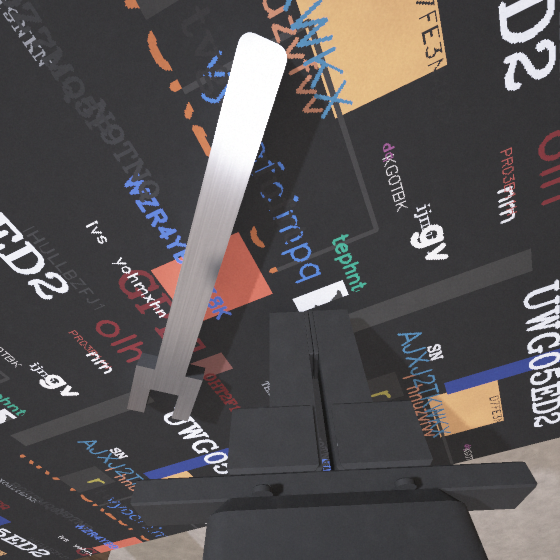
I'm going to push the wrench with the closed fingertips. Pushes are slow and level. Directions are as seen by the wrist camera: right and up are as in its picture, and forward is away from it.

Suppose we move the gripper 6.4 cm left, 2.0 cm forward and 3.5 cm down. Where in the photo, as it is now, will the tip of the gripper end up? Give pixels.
(167, 392)

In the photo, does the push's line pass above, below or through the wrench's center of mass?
Below it

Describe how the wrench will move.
It slides, and turns clockwise by about 20° (seen from above).
